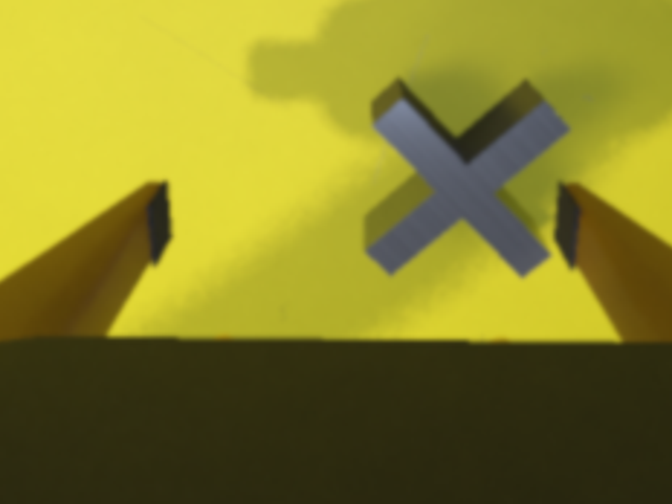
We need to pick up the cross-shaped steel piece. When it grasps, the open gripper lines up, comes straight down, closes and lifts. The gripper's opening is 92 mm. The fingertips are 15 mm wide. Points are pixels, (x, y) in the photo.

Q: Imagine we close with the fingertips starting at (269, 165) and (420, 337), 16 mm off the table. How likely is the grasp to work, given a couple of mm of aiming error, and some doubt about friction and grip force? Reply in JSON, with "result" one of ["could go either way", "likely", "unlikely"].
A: {"result": "unlikely"}
